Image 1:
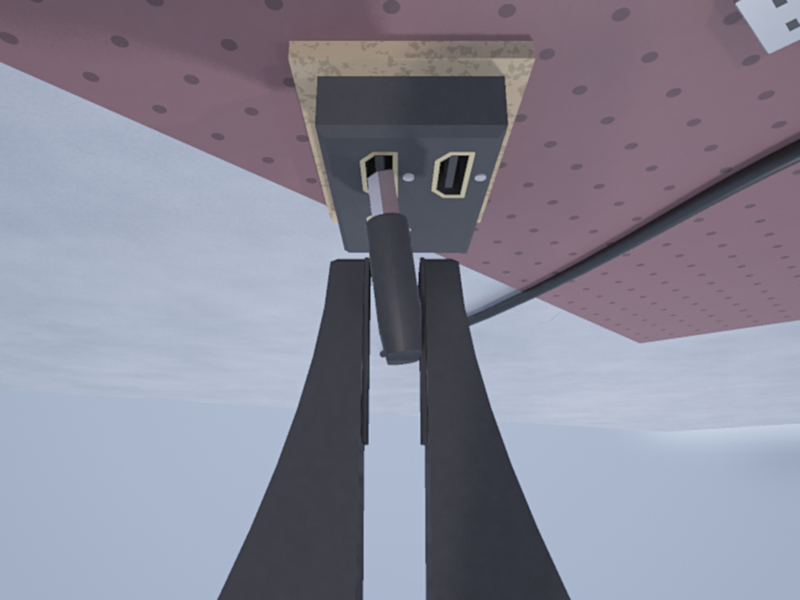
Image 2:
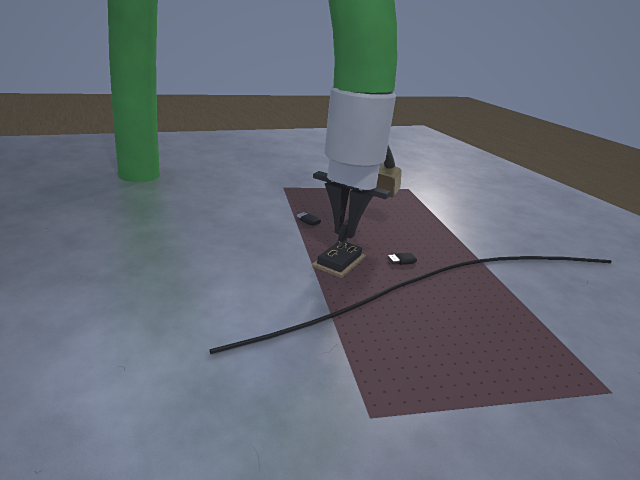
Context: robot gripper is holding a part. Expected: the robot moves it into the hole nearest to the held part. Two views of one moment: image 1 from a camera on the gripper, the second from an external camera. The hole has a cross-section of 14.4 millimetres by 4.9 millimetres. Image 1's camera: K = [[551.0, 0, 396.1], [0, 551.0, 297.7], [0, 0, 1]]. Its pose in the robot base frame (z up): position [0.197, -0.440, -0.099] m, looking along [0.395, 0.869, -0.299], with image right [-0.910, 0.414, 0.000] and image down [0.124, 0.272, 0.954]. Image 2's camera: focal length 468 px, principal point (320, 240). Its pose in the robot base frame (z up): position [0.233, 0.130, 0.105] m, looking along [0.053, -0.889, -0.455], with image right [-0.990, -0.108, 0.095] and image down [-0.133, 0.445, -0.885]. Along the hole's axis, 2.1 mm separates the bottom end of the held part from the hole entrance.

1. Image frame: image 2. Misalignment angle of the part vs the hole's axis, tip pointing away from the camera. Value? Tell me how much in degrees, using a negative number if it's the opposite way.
5.4

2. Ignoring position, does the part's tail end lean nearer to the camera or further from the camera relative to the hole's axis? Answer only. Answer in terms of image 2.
Nearer

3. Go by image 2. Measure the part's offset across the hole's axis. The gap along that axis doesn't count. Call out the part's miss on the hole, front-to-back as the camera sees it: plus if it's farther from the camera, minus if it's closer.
-1 mm

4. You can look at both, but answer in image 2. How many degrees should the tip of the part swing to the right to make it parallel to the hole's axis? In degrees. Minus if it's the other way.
5.6

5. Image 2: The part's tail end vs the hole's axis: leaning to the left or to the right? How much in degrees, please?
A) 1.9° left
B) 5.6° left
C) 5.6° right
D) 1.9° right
C
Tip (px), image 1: (380, 188)
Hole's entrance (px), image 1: (379, 176)
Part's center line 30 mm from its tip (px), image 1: (402, 350)
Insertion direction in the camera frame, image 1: [0.00, -0.95, 0.30]
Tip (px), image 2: (341, 244)
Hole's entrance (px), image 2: (341, 245)
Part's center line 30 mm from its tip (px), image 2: (347, 222)
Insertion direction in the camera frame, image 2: [-0.09, 0.89, 0.45]
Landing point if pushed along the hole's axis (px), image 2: (341, 246)
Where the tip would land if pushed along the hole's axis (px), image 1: (381, 178)
